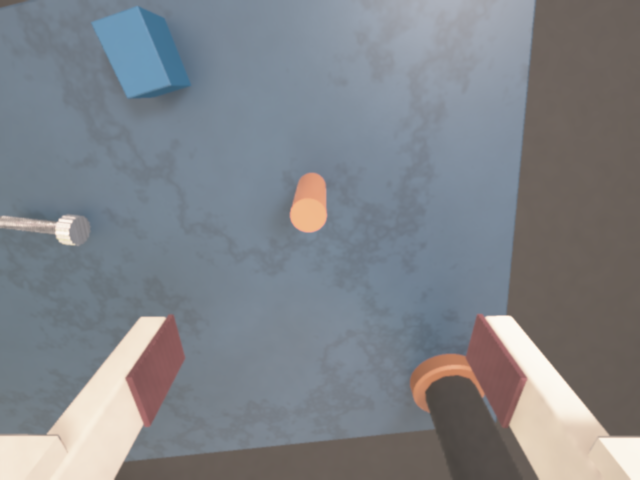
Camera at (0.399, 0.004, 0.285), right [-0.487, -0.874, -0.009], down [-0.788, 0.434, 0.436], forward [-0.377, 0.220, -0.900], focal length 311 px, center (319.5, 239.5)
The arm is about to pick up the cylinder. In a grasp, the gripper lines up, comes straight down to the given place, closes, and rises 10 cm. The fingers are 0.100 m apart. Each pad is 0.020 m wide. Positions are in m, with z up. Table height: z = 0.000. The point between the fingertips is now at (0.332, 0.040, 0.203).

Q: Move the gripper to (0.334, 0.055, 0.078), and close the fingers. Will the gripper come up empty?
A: Yes

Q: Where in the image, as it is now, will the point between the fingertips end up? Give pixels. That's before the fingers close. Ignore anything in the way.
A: (304, 216)

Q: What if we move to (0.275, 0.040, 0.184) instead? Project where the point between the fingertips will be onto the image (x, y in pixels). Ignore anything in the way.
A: (382, 389)

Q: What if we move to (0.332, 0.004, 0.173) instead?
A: (403, 250)

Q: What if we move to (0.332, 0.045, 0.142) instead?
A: (316, 256)

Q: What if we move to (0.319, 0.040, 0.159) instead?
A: (336, 289)

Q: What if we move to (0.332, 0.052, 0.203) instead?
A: (294, 348)

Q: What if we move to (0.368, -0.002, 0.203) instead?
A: (398, 188)

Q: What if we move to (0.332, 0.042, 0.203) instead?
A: (321, 337)

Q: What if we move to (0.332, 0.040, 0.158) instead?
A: (324, 268)
